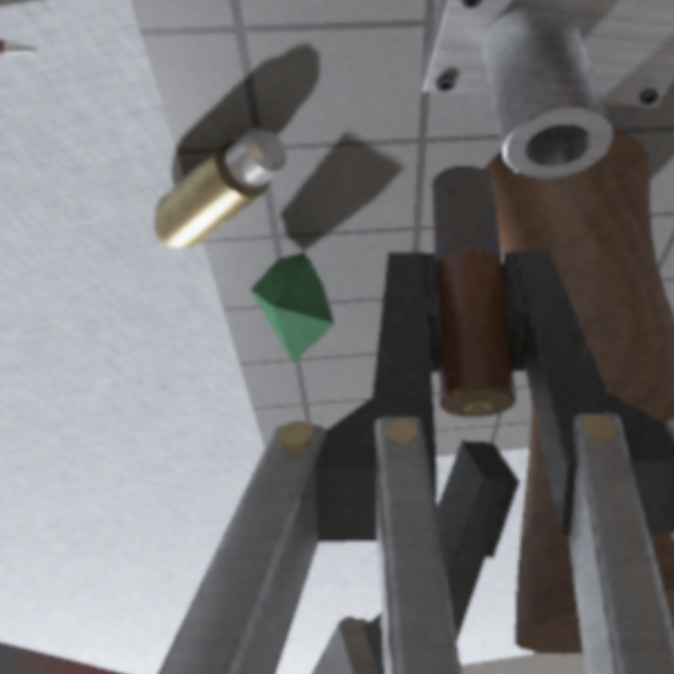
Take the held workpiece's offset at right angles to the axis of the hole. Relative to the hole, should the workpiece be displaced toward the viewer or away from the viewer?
Away from the viewer

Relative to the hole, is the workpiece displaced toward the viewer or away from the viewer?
Toward the viewer

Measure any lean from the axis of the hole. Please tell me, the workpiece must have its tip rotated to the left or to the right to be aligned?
To the left.

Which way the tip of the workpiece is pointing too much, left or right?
It points too much to the right.

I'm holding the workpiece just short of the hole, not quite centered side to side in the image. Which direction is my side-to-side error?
Leftward.
